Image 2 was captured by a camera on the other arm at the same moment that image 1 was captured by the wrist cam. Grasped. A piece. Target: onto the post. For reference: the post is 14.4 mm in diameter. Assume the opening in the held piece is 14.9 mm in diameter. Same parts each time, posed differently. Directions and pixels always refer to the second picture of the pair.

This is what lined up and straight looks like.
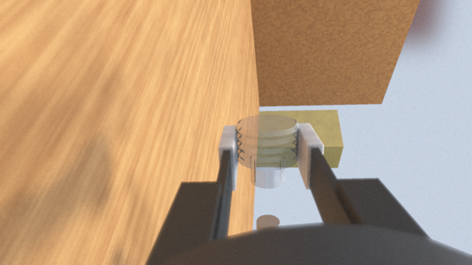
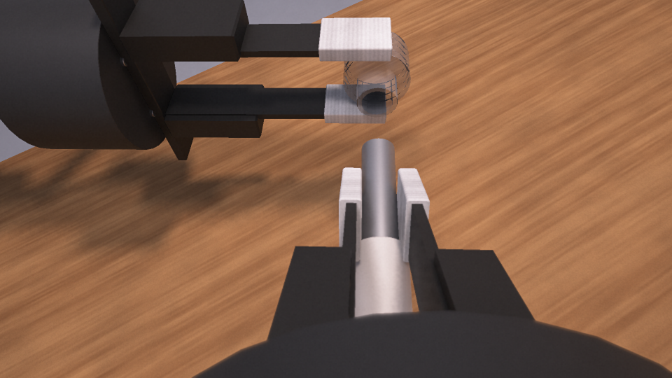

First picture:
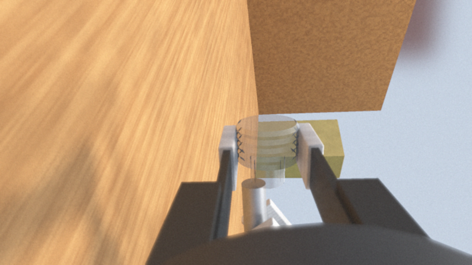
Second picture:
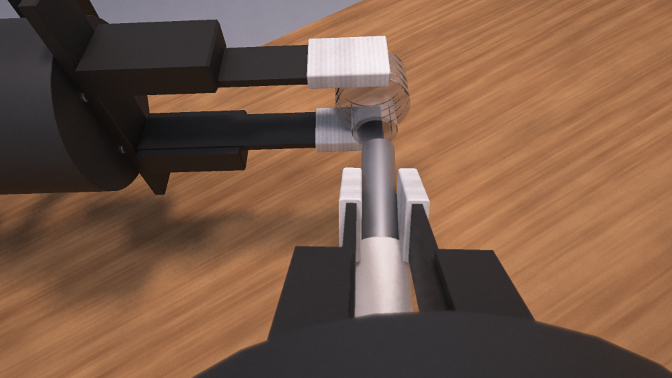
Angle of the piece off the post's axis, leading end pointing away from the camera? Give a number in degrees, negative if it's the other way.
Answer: 1
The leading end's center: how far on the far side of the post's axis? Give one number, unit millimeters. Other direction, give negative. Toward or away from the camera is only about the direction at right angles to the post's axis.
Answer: -8.3
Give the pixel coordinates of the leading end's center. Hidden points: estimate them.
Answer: (374, 132)
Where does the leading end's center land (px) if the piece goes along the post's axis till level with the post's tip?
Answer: (374, 136)

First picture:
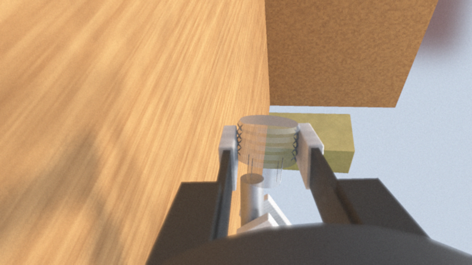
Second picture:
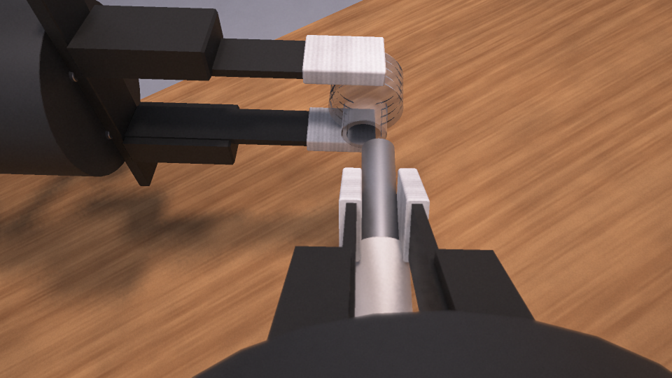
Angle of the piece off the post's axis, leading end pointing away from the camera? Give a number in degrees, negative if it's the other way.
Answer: 4
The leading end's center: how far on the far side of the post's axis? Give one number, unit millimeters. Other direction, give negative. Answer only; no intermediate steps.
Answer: -7.2
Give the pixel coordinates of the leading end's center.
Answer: (363, 135)
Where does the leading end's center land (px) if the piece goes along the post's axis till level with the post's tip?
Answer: (363, 138)
